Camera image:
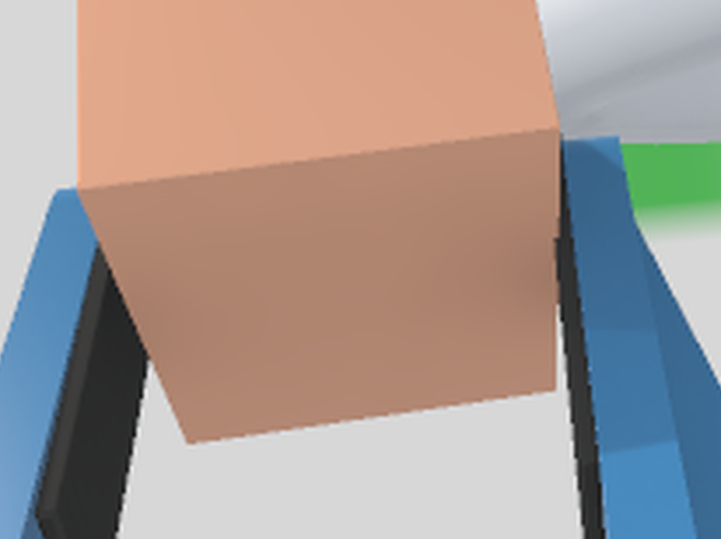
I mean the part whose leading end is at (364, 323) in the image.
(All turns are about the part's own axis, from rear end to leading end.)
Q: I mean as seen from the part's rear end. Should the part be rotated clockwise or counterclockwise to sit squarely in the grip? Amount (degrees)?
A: 4 degrees clockwise
